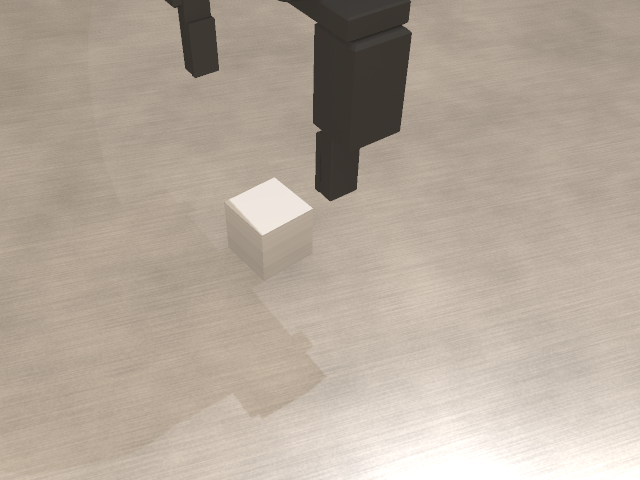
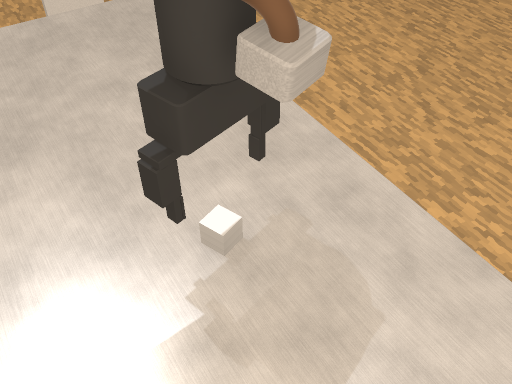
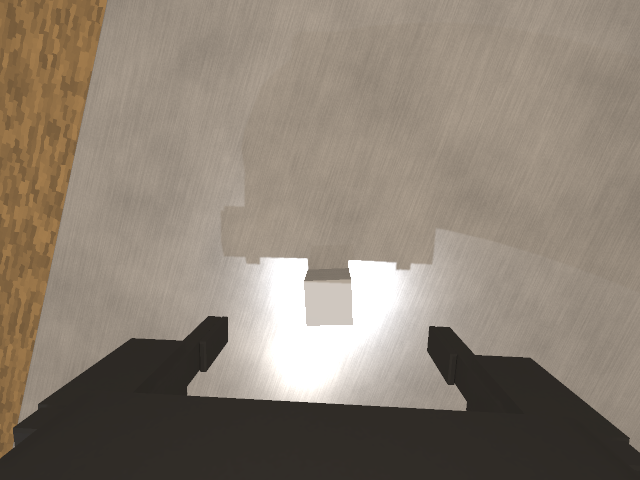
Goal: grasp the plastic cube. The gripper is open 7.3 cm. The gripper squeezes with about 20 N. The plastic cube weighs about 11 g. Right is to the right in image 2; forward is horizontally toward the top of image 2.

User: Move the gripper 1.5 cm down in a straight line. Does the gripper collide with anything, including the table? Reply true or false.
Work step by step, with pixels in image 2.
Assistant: Path of the gripper's tip: (219, 185) to (220, 201)
Height above the table: 5.8 cm to 4.3 cm
Nothing is in the way.
Answer: false
